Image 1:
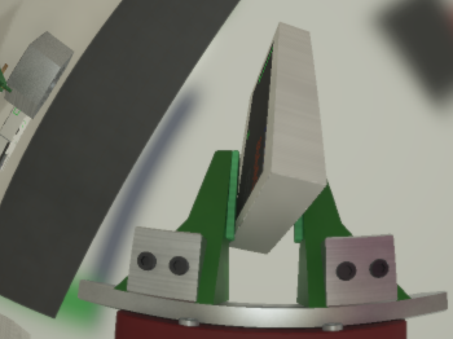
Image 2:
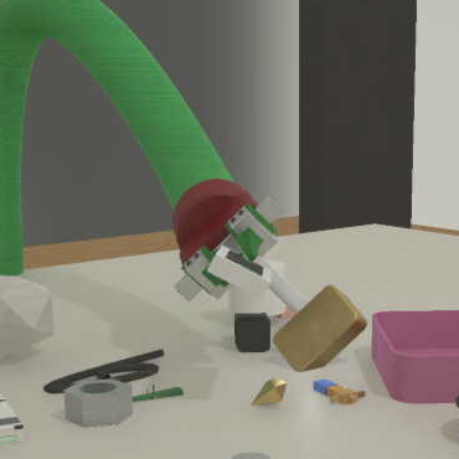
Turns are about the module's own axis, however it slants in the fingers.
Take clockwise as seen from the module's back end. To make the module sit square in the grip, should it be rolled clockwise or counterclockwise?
counterclockwise

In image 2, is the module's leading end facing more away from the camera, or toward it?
toward

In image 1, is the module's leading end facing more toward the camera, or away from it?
away

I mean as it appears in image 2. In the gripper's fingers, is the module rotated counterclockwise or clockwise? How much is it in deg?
counterclockwise, 18.1°
